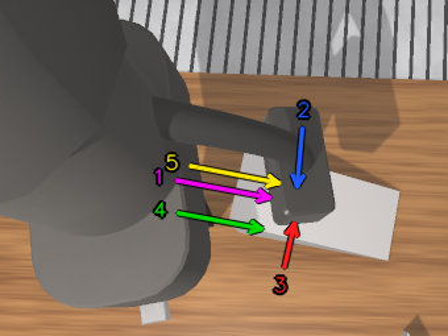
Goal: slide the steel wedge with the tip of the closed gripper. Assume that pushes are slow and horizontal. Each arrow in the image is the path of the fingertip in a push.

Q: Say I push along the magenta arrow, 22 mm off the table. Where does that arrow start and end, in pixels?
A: From (177, 180) to (269, 197)

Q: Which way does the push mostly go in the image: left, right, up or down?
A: right

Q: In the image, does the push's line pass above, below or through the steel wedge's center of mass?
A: Through it

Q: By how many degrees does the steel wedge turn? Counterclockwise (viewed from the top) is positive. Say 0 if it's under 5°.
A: 0
